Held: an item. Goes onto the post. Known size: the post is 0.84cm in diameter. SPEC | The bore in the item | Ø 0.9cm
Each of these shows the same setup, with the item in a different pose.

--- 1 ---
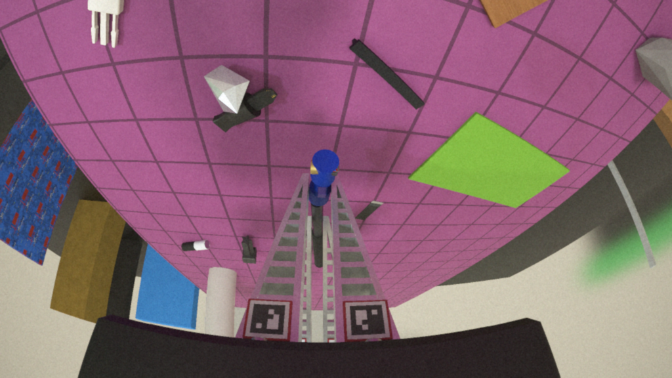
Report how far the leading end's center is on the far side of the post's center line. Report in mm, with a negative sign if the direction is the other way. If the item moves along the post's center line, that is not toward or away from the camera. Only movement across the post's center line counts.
-1
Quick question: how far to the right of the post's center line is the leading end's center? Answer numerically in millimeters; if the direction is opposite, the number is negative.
1
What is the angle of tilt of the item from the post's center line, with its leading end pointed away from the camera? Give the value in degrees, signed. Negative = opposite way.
4
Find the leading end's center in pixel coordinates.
[318, 196]
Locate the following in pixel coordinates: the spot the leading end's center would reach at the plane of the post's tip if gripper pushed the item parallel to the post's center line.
[318, 202]
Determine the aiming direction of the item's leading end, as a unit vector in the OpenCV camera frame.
[-0.13, 0.42, 0.90]
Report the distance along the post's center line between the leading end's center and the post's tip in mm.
8 mm

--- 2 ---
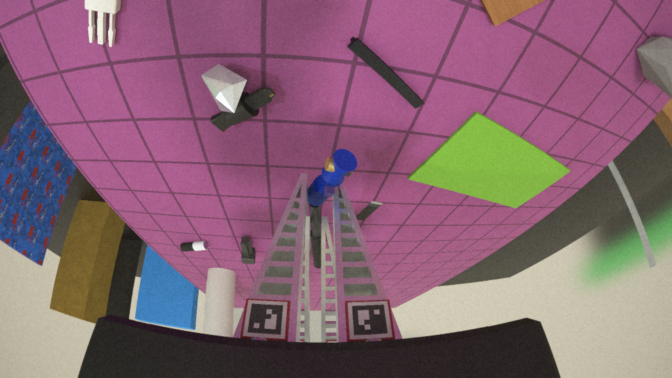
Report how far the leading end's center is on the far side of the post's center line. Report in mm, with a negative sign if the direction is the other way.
0
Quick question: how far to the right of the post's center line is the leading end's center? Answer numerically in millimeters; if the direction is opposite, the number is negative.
0
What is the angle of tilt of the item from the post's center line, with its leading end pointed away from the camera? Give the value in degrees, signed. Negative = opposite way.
2
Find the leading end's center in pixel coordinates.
[314, 196]
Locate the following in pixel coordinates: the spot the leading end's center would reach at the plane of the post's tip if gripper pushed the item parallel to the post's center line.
[315, 201]
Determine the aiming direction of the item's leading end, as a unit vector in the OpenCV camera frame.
[-0.41, 0.44, 0.80]
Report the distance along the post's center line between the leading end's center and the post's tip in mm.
7 mm

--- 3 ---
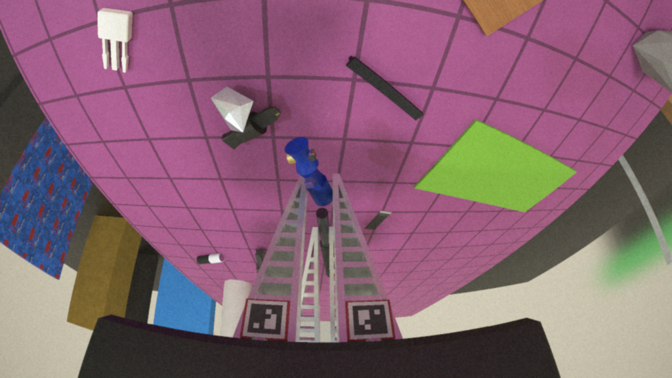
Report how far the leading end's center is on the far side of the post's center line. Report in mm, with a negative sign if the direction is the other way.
-1
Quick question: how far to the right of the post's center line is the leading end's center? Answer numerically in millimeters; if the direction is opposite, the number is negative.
3
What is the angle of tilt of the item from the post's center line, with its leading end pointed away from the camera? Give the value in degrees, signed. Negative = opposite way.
-13
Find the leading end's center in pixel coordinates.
[324, 198]
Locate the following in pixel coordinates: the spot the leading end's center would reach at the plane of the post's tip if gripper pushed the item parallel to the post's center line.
[326, 213]
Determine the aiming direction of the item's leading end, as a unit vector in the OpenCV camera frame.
[0.31, 0.64, 0.70]
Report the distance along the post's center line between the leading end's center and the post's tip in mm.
22 mm

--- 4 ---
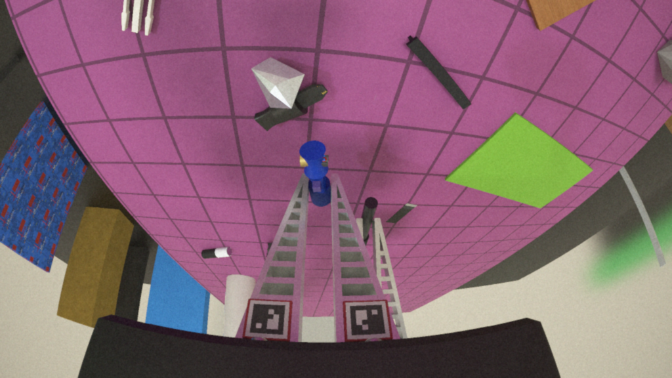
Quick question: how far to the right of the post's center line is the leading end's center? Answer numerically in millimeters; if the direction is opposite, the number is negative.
-31
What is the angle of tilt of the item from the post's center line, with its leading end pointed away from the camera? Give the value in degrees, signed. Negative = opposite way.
-4
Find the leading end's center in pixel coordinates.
[321, 197]
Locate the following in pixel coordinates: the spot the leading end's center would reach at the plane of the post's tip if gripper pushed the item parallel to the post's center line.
[321, 199]
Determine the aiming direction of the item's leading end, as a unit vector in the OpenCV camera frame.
[0.06, 0.57, 0.82]
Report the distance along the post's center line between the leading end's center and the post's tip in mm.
1 mm

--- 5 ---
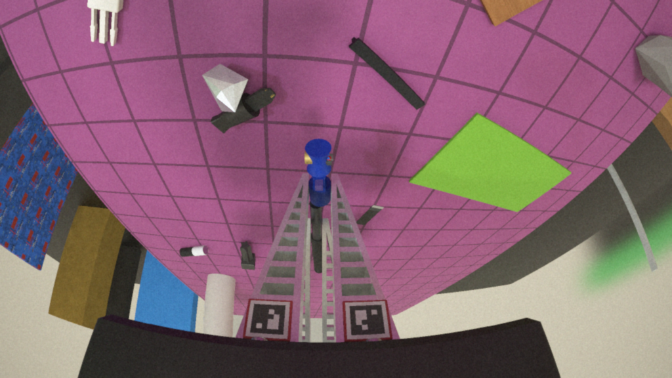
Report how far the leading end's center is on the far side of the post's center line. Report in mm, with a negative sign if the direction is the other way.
0
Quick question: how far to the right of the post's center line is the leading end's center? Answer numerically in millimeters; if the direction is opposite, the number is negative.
3
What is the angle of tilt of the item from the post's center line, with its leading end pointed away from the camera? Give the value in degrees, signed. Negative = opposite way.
-6
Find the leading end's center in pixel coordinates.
[320, 198]
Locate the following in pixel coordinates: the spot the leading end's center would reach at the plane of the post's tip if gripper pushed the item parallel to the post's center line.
[320, 202]
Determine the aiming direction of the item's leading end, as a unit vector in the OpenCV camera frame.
[-0.02, 0.60, 0.80]
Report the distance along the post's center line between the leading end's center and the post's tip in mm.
6 mm

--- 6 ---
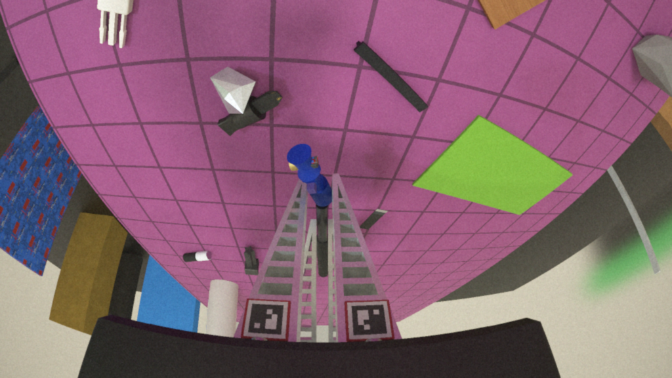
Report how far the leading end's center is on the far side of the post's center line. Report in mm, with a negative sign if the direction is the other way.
0
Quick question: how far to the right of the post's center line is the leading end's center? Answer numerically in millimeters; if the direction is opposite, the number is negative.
1
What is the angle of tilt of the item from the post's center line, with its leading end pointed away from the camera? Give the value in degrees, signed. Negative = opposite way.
-1
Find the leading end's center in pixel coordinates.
[324, 197]
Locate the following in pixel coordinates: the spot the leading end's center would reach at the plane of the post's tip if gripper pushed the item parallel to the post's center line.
[324, 203]
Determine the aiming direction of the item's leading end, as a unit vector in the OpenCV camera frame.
[0.26, 0.52, 0.81]
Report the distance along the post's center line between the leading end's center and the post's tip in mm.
8 mm

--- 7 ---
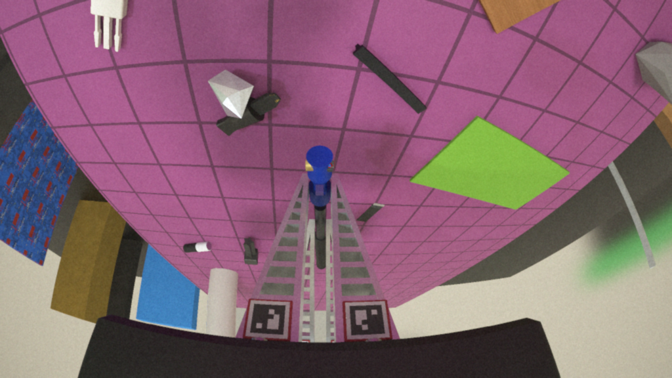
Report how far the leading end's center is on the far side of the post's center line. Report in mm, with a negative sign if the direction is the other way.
0
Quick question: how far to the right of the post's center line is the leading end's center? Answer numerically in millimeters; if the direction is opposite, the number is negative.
0
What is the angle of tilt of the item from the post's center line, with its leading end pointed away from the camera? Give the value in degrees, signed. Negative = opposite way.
0
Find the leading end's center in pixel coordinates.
[320, 197]
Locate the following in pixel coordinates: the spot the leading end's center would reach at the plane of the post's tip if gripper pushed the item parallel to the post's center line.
[320, 205]
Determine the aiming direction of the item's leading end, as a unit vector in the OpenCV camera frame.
[-0.04, 0.49, 0.87]
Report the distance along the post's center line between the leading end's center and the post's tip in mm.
11 mm
